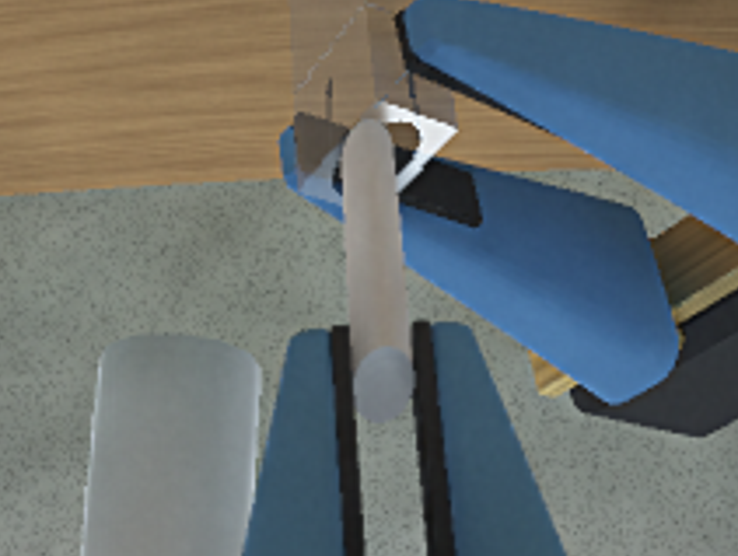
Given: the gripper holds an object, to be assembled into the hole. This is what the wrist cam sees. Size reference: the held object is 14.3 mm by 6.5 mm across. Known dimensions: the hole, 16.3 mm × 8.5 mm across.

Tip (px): (367, 161)
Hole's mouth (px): (375, 161)
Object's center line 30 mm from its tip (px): (381, 355)
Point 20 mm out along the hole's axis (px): (388, 293)
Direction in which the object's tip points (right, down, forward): [-0.04, -0.82, 0.57]
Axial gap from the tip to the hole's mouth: 1 mm
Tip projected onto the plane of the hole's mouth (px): (366, 155)
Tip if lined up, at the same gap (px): (376, 166)
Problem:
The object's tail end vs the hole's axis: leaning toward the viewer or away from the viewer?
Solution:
Toward
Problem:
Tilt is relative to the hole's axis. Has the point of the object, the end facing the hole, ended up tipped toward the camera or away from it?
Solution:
Away from it
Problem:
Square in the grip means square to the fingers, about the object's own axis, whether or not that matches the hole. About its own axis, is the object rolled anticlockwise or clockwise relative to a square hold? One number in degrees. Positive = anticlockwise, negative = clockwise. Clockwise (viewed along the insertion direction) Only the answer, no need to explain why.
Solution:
-3
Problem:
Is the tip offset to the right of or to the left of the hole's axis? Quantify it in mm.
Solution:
Left, 1 mm
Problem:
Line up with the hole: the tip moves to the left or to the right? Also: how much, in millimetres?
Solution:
Right, 1 mm
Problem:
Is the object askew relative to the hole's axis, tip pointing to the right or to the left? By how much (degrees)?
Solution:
Right, 1°
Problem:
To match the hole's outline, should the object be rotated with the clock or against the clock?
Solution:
with
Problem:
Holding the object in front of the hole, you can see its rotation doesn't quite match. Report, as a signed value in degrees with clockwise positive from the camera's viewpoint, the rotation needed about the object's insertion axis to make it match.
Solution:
+28 degrees
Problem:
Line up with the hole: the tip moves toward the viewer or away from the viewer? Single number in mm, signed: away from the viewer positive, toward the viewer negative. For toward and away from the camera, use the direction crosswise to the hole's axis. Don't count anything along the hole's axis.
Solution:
+1
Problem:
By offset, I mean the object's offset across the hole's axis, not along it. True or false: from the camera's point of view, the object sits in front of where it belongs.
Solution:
True
